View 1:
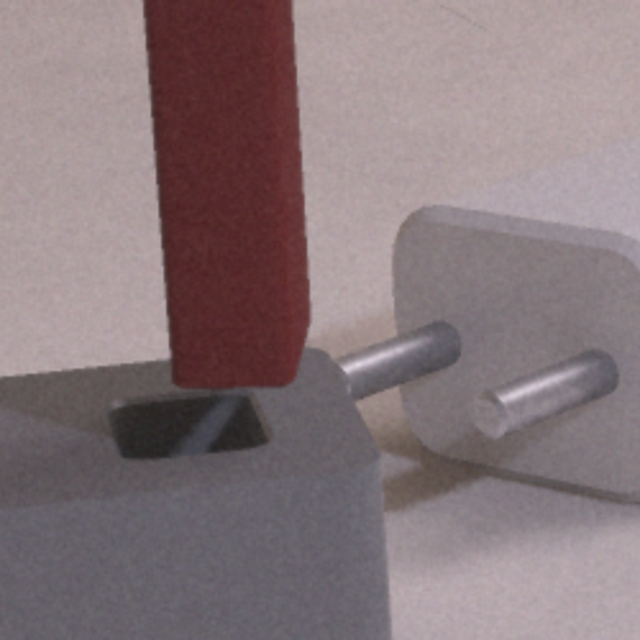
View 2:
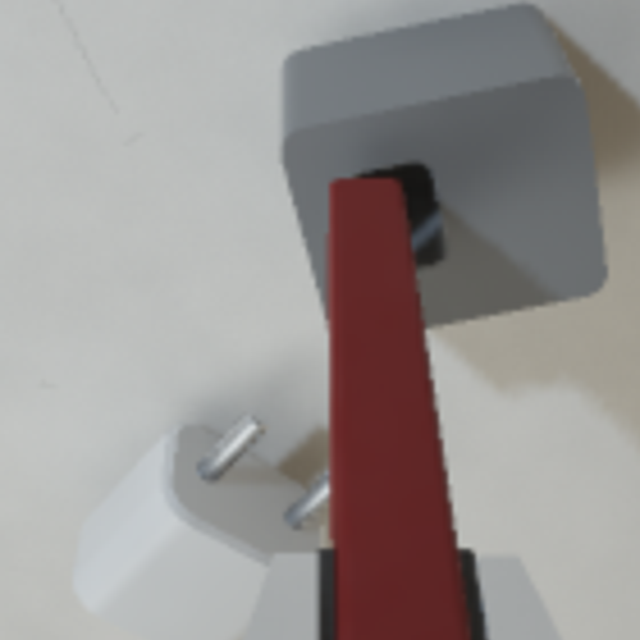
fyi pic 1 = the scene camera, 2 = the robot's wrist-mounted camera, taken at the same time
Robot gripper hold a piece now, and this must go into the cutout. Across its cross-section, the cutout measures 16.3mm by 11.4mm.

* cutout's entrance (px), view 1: [186, 422]
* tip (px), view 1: [242, 353]
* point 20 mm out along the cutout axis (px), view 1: [166, 173]
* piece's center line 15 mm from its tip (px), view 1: [230, 168]
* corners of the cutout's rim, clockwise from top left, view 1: [104, 402], [246, 386], [272, 444], [123, 460]
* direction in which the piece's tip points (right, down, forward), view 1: [0.09, 0.88, 0.47]
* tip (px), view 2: [364, 228]
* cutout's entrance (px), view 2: [399, 221]
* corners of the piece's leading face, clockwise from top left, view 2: [329, 177], [402, 178], [397, 278], [326, 277]
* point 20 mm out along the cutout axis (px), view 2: [411, 303]
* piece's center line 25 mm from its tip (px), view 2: [371, 318]
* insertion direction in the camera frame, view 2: [0.00, -0.58, 0.82]
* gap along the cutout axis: 6.2 mm
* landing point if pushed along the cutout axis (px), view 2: [361, 205]
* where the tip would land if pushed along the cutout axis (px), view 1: [248, 430]

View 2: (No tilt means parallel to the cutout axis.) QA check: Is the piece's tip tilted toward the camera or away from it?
The tip is tilted 7° away from the camera.

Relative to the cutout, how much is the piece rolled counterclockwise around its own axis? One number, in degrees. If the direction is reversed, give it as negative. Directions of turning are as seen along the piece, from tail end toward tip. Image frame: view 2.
-14

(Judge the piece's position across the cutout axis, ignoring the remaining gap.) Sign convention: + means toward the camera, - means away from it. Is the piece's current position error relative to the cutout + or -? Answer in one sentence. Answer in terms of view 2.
The error is +.

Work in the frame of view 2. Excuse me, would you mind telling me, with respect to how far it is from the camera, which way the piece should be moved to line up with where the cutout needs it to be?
Farther from the camera

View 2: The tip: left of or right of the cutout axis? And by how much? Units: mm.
4.8 mm left

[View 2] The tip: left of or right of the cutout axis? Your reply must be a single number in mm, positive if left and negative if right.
+4.8
